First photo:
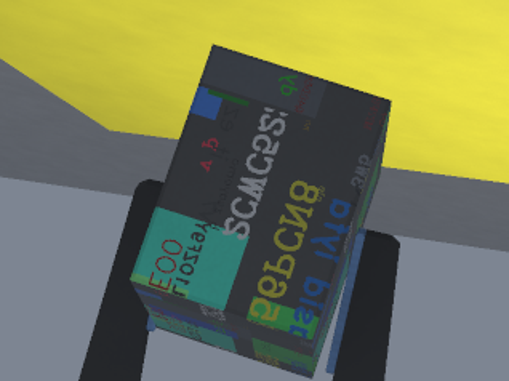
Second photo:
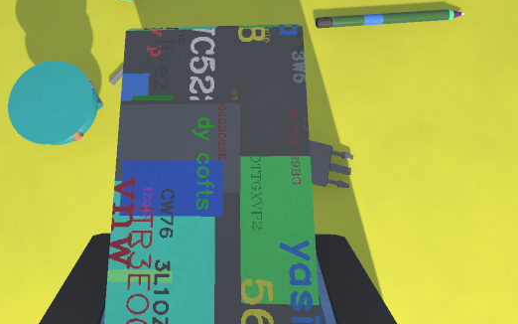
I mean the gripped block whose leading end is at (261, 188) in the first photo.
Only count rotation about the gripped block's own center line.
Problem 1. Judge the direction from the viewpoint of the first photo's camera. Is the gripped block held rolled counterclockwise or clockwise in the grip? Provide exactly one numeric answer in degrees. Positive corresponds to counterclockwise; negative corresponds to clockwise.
-5

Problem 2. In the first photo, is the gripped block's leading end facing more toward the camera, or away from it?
toward

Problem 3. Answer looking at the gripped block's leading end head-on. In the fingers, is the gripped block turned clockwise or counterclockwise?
clockwise
